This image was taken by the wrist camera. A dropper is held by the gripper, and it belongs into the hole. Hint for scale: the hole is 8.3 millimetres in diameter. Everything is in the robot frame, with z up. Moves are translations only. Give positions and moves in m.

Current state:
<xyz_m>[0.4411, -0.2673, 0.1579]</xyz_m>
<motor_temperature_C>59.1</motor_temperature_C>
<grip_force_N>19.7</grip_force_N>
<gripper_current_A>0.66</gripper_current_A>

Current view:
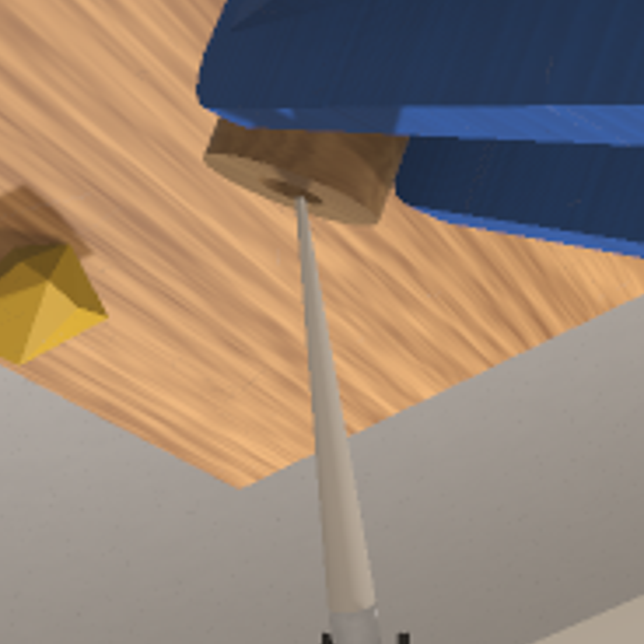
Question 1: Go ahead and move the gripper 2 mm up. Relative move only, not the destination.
[0.0000, 0.0000, 0.0020]
